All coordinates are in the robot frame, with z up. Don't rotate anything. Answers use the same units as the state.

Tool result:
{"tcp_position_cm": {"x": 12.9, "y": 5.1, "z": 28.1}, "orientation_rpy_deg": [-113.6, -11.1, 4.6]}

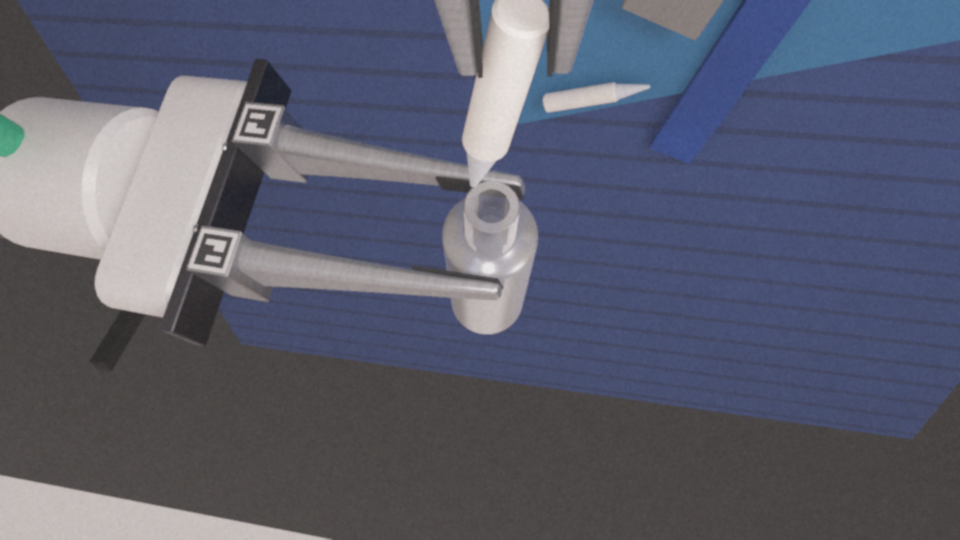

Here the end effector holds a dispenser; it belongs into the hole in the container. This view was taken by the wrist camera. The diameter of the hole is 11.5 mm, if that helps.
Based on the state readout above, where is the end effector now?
{"x": 12.9, "y": 5.1, "z": 28.1}
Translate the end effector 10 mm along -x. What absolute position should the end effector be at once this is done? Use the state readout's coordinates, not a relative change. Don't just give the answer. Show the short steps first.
Now at {"x": 12.9, "y": 5.1, "z": 28.1}
Move by {"x": -1.0, "y": 0.0, "z": 0.0}
x: 12.9 - 1.0 = 11.9
y: 5.1 + 0.0 = 5.1
z: 28.1 + 0.0 = 28.1
=> {"x": 11.9, "y": 5.1, "z": 28.1}
